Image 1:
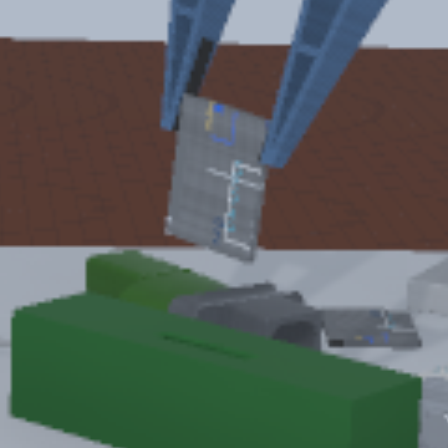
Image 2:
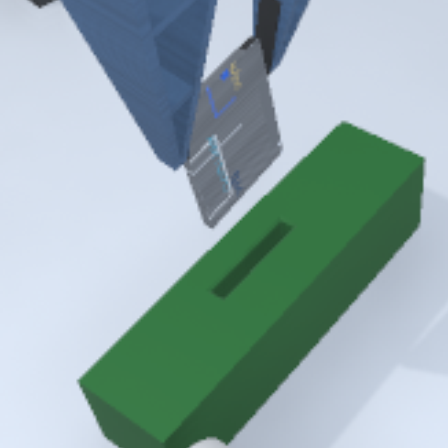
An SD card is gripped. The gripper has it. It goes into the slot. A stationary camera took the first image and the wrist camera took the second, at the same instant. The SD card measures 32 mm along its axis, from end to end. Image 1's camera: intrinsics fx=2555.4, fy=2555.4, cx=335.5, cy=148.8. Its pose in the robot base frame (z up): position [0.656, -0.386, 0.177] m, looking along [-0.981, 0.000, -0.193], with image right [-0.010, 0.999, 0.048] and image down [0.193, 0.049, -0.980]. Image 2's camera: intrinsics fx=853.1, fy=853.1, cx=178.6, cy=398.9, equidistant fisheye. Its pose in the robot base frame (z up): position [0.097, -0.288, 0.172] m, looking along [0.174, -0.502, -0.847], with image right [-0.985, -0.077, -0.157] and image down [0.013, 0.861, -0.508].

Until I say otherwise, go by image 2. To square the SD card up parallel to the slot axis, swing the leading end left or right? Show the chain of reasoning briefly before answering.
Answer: Leading end at (245, 187)
30 mm back along its center line: (216, 83)
If it were straight, that would be at (228, 73)
The difference has a component of 13.2 px left
At about 5.57 px/mm, that's 13.2 / 5.57 = 2.4 mm
Its rear end leans asin(2.4 / 30) = 5° that way, so its leading end points right
So: left
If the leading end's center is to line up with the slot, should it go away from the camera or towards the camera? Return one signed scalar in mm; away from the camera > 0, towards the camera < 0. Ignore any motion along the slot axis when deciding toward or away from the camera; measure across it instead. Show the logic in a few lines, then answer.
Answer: Image 2: leading end at (245, 187), slot at (253, 256)
Image 1: leading end at (209, 247), slot at (206, 345)
Let g be the gap along the axis, d the offset away from image 2's camera, and s the offset to the right in image 2
s ≈ 0.3 mm
In image 2 it looks 14.4 mm out along the axis: 0.65 g + 0.76 d = 14.4
In image 1 it looks 21.3 mm out along the axis: 0.96 g - 0.02 d + 0.27 s = 21.3
Solving: g = 22.1 mm, d = 0.0 mm
So: 0.0
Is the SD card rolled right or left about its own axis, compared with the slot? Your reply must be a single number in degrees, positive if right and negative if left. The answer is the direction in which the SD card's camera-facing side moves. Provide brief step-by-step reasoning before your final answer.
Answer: Across its leading end, its midline runs from (208, 227) to (279, 150)
Matched to the slot, that would run from (208, 227) to (279, 150)
So it's rolled about 0°
So: 0
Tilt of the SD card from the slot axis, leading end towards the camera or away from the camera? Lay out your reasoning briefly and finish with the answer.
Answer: If it were straight, the SD card would be seen about 45° from end-on
It's seen about 41° from end-on
Its rear end leans 45 - 41 = 4° towards the camera, so its leading end points away from the camera
So: away
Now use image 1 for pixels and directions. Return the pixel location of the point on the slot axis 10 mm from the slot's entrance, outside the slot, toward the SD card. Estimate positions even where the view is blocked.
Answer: (207, 301)
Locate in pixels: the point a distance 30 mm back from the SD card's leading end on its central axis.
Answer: (226, 116)
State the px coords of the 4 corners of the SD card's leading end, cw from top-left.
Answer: (165, 232), (171, 231), (254, 263), (248, 264)
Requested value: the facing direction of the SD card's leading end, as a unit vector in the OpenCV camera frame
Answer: [-0.14, 0.96, 0.26]
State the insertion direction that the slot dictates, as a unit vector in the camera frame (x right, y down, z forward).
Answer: [-0.05, 0.98, 0.19]
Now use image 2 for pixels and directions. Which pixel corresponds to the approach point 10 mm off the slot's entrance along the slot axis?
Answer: (249, 227)
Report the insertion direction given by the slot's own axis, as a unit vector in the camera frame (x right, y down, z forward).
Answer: [0.16, 0.51, 0.85]
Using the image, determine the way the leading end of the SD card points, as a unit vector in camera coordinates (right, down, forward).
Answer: [0.23, 0.42, 0.88]
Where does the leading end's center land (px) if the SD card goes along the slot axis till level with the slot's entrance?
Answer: (254, 256)
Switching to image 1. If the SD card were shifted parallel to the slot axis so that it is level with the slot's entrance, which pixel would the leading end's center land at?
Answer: (205, 345)
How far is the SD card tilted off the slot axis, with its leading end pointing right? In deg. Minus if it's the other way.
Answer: -5
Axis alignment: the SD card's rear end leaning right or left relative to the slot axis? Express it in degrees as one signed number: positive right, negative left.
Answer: 5
